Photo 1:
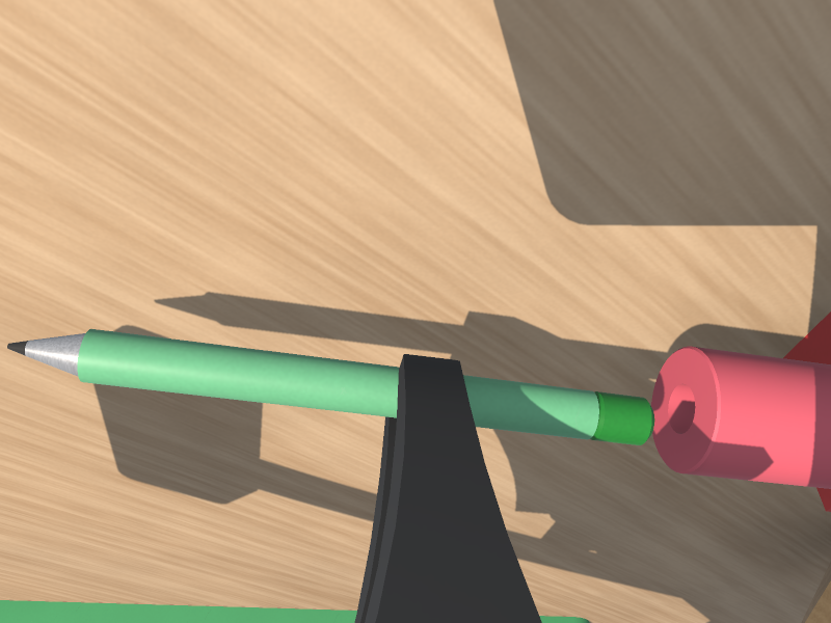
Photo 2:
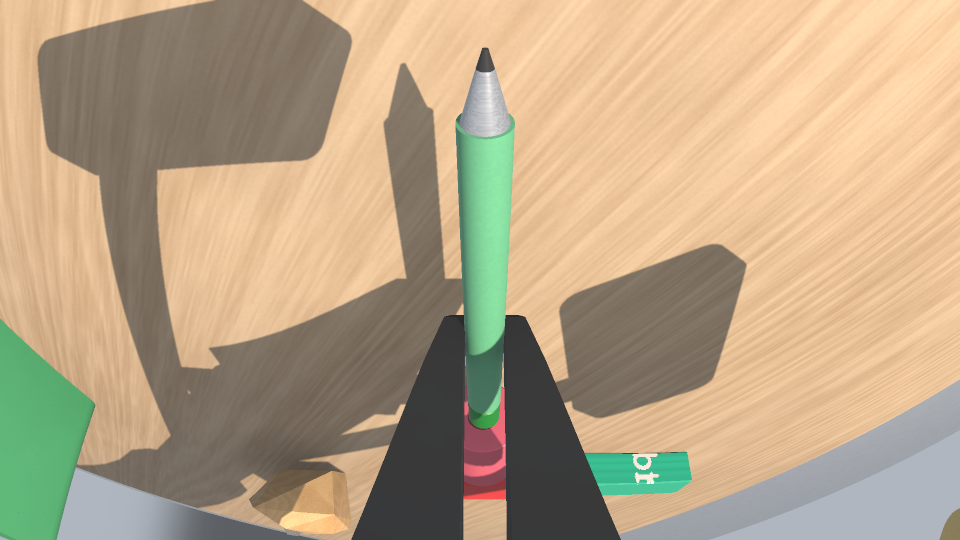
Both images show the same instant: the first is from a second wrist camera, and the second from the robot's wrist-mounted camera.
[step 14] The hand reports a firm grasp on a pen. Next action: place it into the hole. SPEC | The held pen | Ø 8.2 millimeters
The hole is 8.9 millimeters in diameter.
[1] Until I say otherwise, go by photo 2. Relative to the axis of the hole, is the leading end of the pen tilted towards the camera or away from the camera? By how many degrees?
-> 0 deg
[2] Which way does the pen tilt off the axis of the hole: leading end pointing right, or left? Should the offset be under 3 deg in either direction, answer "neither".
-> neither
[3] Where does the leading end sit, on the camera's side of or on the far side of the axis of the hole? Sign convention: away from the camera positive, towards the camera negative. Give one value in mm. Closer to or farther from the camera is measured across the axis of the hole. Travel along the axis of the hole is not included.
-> -3.8
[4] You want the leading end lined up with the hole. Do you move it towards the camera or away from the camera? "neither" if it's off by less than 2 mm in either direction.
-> away
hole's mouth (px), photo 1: (681, 408)
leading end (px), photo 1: (645, 421)
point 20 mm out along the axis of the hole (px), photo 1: (574, 396)
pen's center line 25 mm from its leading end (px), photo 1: (505, 405)
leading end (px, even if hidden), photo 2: (484, 416)
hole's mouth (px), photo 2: (482, 415)
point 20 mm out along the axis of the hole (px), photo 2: (482, 382)
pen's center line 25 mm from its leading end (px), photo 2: (484, 369)
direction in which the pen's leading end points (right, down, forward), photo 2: [0.00, 0.65, 0.76]
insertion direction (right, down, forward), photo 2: [0.00, 0.65, 0.76]
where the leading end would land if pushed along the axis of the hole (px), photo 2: (484, 427)
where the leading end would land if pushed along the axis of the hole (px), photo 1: (687, 426)
